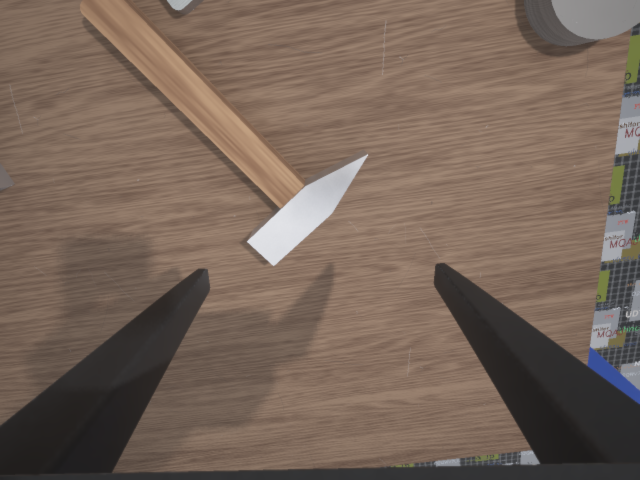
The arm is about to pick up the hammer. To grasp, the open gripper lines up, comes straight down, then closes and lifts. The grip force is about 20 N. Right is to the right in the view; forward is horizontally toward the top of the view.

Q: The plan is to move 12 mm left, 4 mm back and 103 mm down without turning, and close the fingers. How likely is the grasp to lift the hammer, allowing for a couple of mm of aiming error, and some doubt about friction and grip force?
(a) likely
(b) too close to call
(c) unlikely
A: b

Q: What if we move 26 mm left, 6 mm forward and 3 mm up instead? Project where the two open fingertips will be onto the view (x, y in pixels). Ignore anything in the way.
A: [142, 268] and [374, 263]

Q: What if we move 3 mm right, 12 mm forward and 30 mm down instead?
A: [229, 228] and [424, 223]

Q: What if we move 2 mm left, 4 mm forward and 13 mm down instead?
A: [212, 258] and [423, 253]

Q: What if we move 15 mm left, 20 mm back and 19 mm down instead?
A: [192, 296] and [386, 292]

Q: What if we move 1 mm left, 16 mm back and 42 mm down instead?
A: [232, 270] and [406, 267]

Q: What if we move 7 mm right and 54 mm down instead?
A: [248, 235] and [417, 231]

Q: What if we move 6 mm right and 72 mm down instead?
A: [251, 225] and [408, 221]

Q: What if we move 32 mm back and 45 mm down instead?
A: [237, 294] and [404, 290]
